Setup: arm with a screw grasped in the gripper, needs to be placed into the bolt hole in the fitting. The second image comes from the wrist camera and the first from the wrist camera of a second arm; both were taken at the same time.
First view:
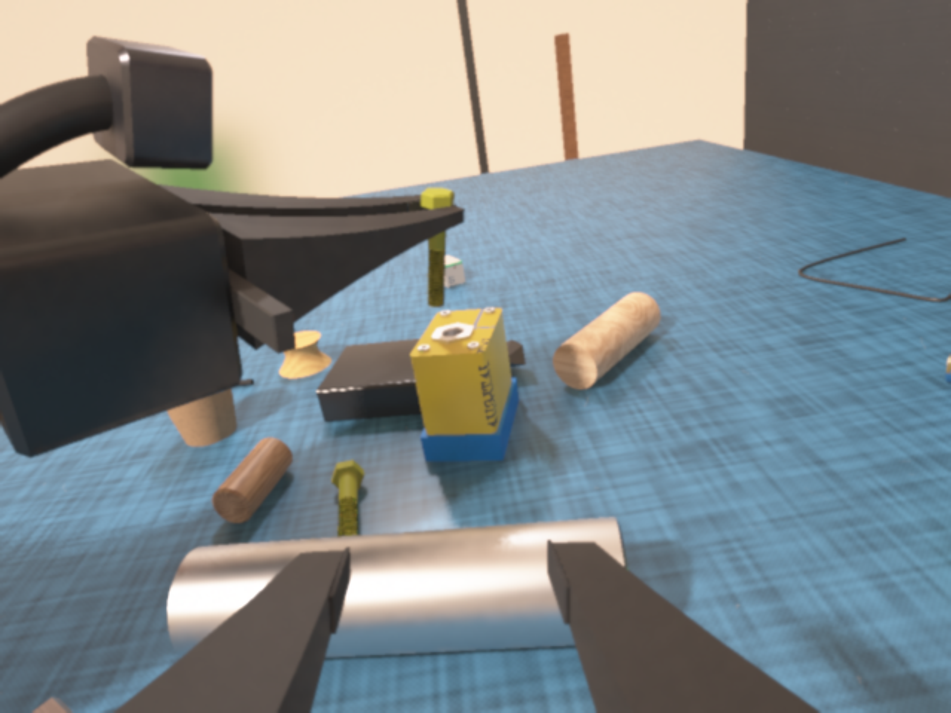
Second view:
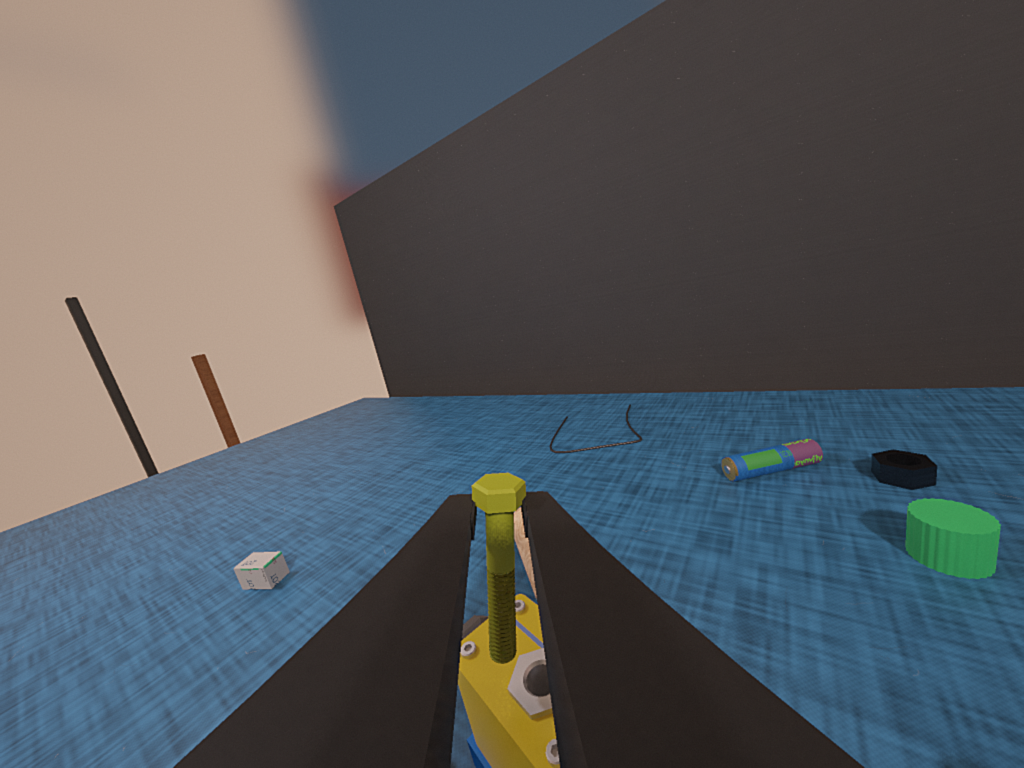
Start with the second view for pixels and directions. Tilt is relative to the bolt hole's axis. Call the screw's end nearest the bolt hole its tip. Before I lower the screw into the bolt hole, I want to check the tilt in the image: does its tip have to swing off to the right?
Yes
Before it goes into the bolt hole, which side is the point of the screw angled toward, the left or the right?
It's angled toward the left.
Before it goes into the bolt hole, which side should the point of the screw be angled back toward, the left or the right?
It should be angled back toward the right.
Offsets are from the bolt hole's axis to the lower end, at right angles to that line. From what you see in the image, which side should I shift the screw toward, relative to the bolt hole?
The right
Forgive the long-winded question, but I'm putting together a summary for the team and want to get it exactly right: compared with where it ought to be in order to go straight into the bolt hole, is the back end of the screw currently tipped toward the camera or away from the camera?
Away
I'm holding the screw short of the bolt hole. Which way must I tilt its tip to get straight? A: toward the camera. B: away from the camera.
B
